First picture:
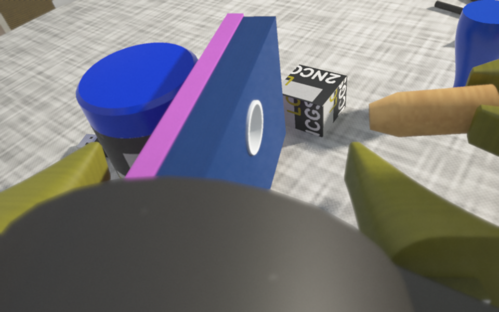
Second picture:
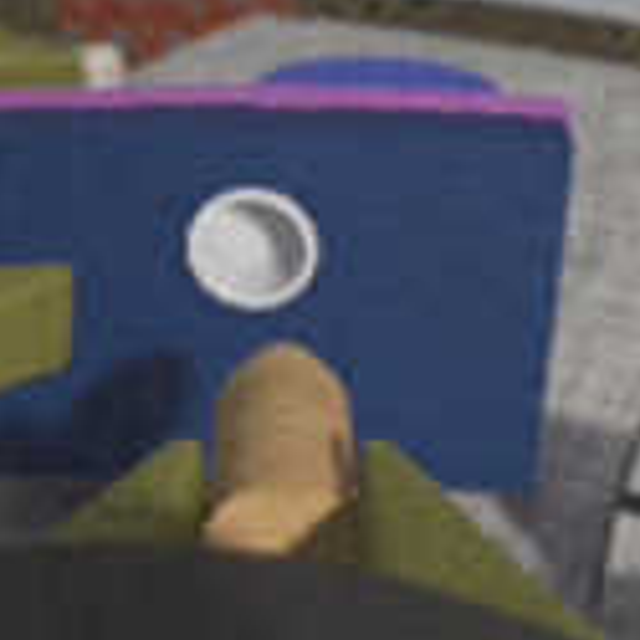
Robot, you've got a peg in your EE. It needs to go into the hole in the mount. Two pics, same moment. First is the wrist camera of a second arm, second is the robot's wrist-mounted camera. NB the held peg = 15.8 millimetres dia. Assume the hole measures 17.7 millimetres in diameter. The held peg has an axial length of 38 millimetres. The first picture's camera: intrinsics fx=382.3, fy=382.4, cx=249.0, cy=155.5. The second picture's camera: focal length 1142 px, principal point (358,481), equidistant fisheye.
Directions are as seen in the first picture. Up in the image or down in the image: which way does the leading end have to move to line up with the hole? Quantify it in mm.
Down, 6.5 mm
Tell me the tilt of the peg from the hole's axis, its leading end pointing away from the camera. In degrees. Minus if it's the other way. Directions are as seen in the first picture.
-1
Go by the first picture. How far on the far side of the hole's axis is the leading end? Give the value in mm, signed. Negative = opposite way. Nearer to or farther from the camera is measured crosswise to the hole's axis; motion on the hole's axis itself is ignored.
5.6
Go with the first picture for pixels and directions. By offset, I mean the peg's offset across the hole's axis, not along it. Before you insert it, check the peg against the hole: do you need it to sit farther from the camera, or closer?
Closer
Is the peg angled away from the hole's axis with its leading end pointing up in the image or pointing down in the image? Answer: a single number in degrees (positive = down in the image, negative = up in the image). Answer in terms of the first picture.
7
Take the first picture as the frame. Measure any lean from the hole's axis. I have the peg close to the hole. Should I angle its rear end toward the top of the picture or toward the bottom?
Bottom
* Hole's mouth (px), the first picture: (256,127)
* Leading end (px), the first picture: (369,116)
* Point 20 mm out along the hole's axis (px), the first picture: (310,131)
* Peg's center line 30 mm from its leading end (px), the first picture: (462,110)
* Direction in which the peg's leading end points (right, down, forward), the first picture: [-0.96, 0.04, 0.26]
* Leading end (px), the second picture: (281,376)
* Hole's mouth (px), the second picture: (251,250)
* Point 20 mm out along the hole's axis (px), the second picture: (235,309)
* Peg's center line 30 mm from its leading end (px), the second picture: (282,504)
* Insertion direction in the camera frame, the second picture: [0.04, -0.60, 0.80]
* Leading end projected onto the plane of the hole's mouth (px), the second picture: (305,244)
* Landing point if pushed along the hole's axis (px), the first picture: (261,110)
